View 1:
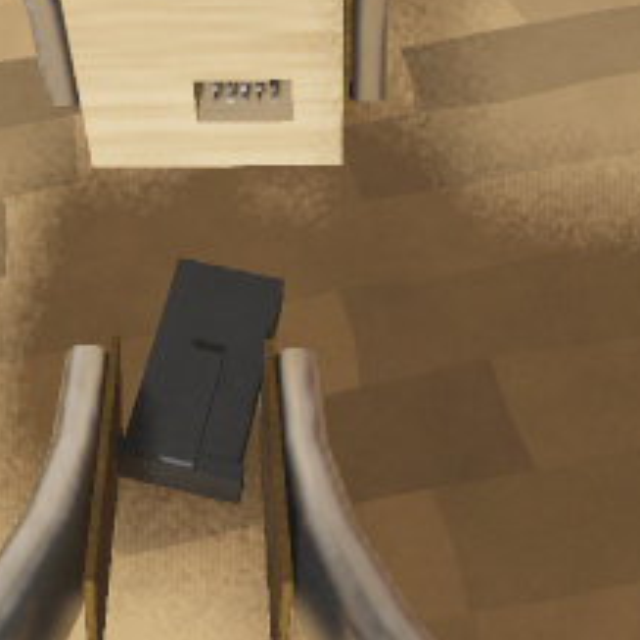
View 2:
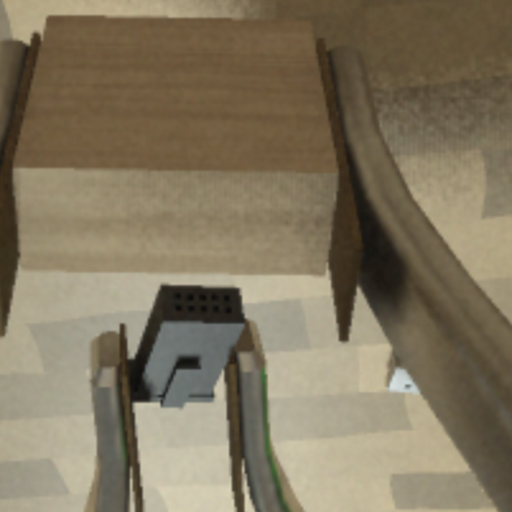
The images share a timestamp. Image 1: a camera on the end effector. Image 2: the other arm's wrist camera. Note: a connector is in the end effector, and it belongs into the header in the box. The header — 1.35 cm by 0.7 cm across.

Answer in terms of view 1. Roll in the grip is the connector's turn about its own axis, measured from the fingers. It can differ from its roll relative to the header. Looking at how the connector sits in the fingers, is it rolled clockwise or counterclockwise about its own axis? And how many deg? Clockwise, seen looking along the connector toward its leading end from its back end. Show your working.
Across its leading end, its midline runs from (180, 270) to (283, 292)
Square in the fingers, that would run from (180, 269) to (283, 293)
So it's rolled about 1° counterclockwise
Answer: counterclockwise, 1°
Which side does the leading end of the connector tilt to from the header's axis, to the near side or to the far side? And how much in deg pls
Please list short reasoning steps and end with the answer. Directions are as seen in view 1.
If it were straight, the connector would be seen about 46° from end-on
It's seen about 59° from end-on
Its back end leans 59 - 46 = 13° to the far side, so its leading end points to the near side
Answer: near side, 13°
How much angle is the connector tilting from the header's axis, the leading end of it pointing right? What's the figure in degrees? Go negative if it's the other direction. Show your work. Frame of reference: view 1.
Leading end at (231, 281)
20 mm back along its center line: (191, 427)
If it were straight, that would be at (221, 411)
The difference has a component of 29.0 px left
At about 8.88 px/mm, that's 29.0 / 8.88 = 3.3 mm
Its back end leans asin(3.3 / 20) = 9° that way, so its leading end points right
Answer: 9
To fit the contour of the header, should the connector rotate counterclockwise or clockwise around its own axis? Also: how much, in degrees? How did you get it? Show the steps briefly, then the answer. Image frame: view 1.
Across its leading end, its midline runs from (180, 270) to (283, 292)
Matched to the header, that would run from (180, 273) to (283, 289)
So it's rolled about 6° clockwise
Answer: counterclockwise, 6°
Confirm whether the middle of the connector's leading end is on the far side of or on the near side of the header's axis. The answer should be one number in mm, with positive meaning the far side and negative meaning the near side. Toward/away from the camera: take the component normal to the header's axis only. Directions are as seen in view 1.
3.3
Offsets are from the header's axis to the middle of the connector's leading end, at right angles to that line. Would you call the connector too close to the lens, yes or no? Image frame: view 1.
No
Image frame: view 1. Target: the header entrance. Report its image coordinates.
(243, 101)
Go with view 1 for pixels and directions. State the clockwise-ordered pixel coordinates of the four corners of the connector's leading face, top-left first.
(179, 256), (285, 278), (282, 306), (180, 284)
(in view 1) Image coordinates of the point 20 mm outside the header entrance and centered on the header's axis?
(235, 200)
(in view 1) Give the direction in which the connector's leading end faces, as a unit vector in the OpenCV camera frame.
[0.24, -0.85, 0.47]
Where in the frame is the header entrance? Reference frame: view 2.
(209, 161)
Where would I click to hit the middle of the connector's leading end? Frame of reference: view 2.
(203, 303)
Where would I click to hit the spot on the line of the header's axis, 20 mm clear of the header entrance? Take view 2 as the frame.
(205, 267)
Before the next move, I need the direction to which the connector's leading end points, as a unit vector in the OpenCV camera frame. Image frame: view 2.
[0.21, -0.70, -0.68]
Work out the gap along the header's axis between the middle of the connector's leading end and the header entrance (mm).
31.1 mm
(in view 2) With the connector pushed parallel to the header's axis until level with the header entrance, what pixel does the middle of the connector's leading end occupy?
(209, 146)
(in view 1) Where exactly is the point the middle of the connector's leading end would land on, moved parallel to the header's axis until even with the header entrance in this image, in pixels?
(245, 120)
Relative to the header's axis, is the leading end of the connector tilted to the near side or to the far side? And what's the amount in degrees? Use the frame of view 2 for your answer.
near side, 11°
